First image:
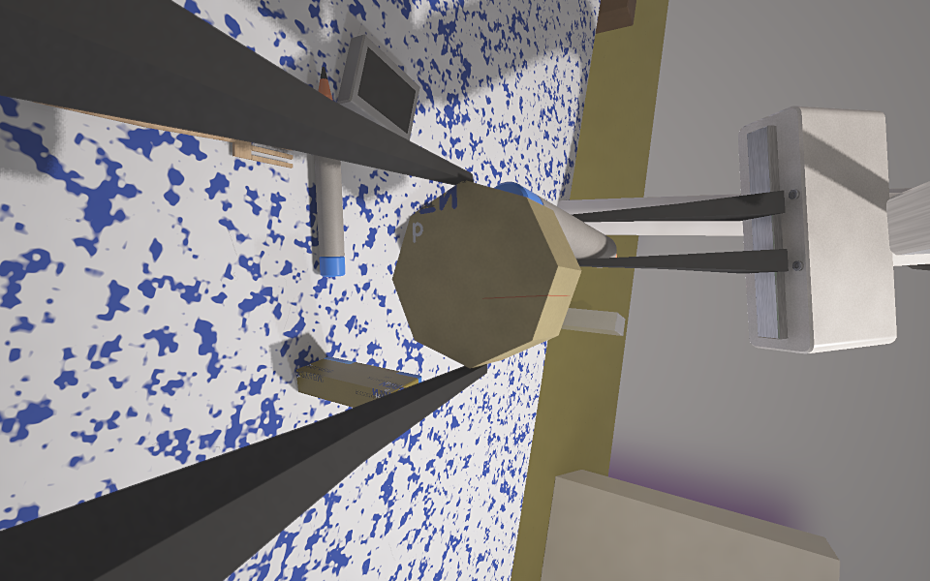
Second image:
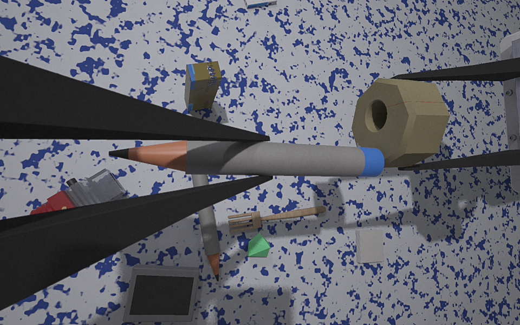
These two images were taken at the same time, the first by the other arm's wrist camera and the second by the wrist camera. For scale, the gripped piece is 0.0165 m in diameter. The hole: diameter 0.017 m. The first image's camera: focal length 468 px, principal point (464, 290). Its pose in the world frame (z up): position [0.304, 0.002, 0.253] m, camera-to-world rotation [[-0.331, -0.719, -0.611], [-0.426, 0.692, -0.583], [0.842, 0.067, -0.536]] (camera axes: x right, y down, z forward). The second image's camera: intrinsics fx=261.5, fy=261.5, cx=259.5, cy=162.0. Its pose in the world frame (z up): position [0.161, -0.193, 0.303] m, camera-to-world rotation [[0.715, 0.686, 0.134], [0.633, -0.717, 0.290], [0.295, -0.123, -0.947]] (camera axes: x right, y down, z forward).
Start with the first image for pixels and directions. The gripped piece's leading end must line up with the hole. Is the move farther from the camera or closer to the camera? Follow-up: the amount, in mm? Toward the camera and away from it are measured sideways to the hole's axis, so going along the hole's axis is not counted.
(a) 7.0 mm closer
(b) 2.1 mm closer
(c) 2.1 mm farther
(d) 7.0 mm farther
a
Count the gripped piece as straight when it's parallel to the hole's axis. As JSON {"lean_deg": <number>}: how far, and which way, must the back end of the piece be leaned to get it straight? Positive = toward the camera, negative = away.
{"lean_deg": -4}
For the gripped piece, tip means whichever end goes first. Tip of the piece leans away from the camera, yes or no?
Yes
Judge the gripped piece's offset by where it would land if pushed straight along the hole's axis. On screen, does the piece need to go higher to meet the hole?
No
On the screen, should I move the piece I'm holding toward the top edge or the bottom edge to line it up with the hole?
bottom
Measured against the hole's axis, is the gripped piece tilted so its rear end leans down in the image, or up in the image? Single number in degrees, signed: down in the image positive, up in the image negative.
2
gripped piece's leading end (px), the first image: (504, 206)
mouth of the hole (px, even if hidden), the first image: (502, 289)
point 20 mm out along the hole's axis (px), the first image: (526, 290)
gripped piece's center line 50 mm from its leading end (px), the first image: (561, 233)
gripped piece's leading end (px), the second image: (374, 162)
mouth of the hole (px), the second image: (375, 116)
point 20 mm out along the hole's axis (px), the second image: (344, 115)
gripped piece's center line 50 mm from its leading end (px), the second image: (294, 159)
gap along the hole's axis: 1.9 mm
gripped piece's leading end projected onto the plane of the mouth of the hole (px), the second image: (377, 162)
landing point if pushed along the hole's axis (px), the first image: (501, 205)
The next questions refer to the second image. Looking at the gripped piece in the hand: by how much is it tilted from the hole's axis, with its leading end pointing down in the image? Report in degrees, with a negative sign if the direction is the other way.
3
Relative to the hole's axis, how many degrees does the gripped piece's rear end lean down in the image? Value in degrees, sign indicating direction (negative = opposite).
-3
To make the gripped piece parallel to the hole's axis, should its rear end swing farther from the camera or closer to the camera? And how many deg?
farther, 3°
